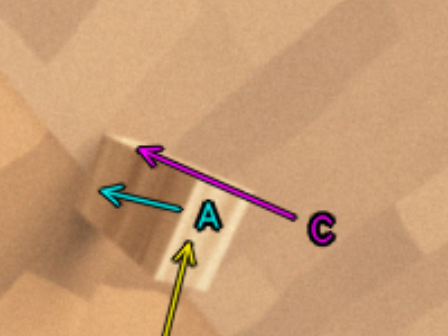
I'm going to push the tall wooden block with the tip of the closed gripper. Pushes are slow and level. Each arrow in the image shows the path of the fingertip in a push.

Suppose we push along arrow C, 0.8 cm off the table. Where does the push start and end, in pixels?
From [293, 217] to [140, 149]

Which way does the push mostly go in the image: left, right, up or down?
left

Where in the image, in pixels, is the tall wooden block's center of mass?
[147, 201]

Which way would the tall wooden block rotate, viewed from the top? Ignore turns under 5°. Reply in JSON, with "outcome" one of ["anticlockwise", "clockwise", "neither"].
{"outcome": "anticlockwise"}
